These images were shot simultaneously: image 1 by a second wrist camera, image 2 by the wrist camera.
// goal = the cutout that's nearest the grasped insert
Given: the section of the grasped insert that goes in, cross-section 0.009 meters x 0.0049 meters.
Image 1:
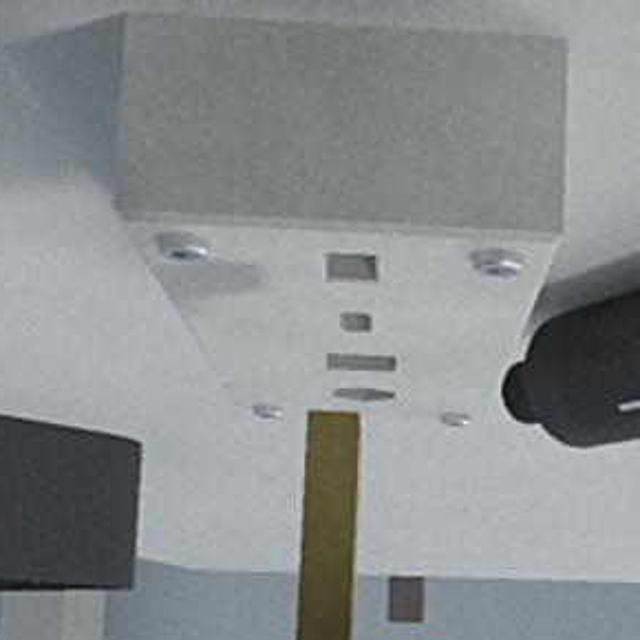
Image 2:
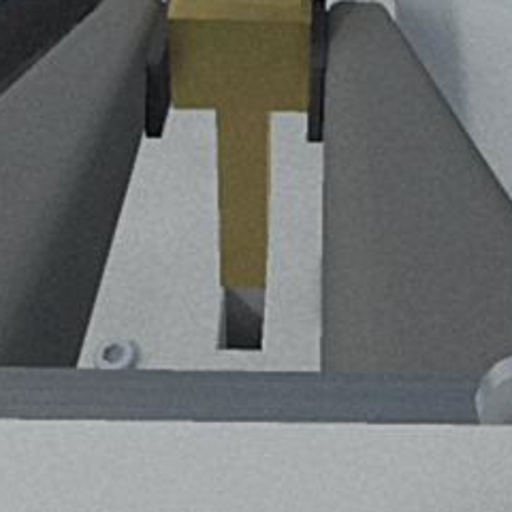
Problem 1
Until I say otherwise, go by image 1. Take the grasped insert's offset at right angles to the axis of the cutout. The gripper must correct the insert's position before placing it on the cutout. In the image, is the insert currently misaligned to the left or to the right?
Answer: To the left
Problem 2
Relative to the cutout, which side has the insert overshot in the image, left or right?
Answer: Left
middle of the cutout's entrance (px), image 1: (349, 269)
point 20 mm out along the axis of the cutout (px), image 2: (243, 205)
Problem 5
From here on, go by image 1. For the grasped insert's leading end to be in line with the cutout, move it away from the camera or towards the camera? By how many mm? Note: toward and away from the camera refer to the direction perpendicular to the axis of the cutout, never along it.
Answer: 3 mm away
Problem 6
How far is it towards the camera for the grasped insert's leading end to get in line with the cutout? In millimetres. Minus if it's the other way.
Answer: -3
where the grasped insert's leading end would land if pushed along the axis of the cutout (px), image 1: (343, 258)
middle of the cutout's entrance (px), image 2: (243, 313)
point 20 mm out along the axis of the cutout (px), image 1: (341, 464)
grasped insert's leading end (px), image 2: (245, 252)
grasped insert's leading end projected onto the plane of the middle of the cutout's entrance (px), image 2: (245, 339)
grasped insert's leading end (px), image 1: (335, 420)
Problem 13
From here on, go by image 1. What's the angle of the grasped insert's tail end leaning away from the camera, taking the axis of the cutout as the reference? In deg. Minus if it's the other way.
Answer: -2
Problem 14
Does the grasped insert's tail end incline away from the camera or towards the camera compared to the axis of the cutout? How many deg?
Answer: 2° towards
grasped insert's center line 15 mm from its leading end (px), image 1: (328, 574)
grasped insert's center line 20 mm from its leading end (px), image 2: (245, 135)
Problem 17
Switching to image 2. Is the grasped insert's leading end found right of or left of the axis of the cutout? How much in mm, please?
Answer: 0 mm
